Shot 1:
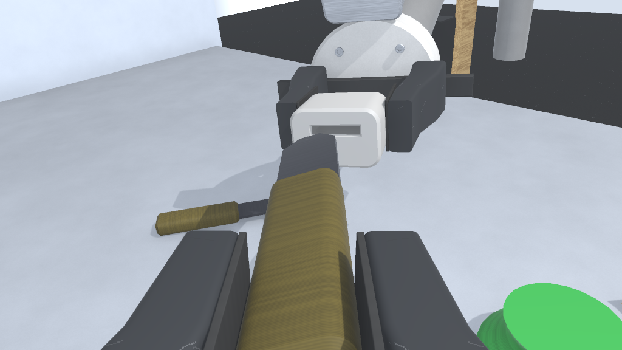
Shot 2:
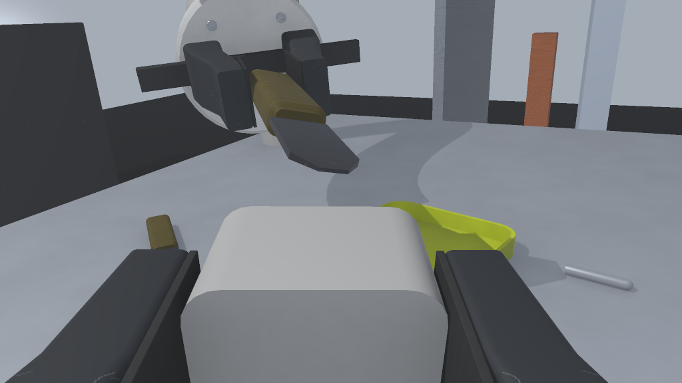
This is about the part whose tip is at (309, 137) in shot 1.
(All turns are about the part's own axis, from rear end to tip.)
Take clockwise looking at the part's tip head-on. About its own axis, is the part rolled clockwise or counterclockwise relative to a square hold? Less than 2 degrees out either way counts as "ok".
Clockwise
